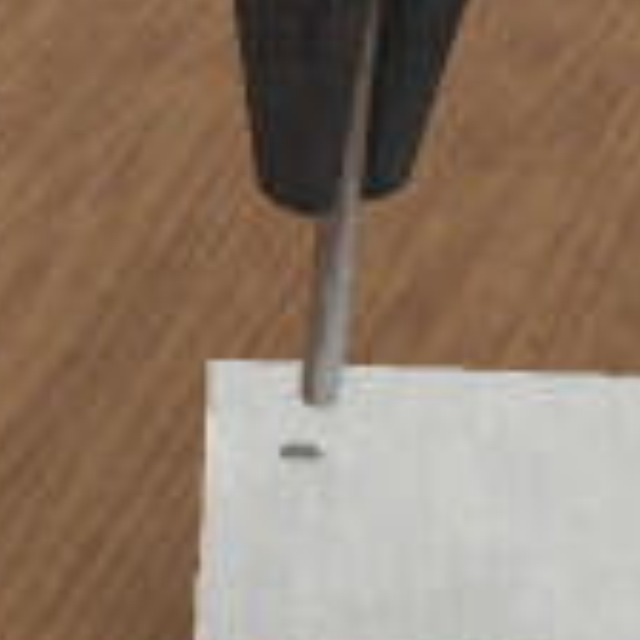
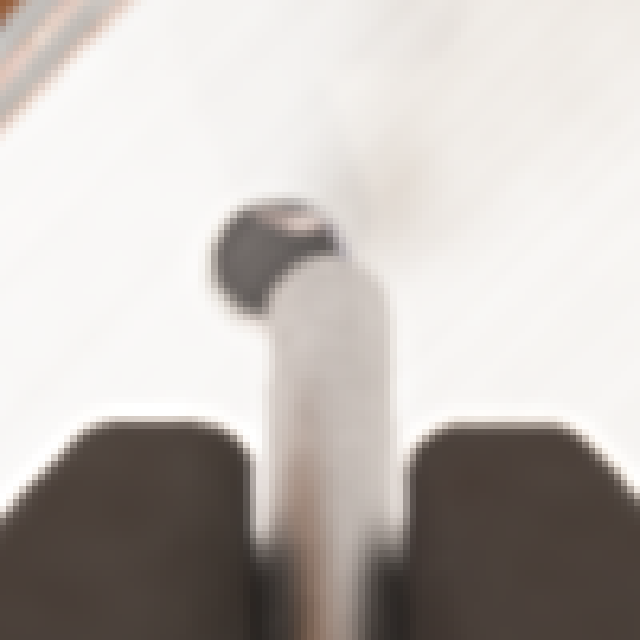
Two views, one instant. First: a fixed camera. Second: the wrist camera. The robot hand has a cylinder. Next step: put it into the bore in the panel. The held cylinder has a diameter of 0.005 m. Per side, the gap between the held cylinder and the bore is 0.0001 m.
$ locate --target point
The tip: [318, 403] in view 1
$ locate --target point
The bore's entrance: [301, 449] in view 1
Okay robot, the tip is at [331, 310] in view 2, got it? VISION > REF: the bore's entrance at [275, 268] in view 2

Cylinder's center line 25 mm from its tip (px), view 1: [337, 211]
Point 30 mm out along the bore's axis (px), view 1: [314, 222]
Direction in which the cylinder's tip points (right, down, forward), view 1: [-0.04, 0.90, 0.44]
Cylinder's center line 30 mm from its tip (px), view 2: [329, 597]
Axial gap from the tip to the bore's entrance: 5.4 mm
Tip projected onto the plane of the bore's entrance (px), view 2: [338, 267]
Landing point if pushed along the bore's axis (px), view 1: [316, 443]
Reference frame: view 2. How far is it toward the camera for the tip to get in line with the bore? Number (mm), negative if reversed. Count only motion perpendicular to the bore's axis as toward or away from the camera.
-0.5
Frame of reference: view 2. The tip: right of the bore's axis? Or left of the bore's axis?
Right
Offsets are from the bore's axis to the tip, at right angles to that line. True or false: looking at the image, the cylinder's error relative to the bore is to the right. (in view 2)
True
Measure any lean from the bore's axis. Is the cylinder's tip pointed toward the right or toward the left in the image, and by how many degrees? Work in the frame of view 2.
Toward the left, 3°
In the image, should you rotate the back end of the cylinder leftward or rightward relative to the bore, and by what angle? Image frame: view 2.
Leftward, 3°
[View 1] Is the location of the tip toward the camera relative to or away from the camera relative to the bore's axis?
Away
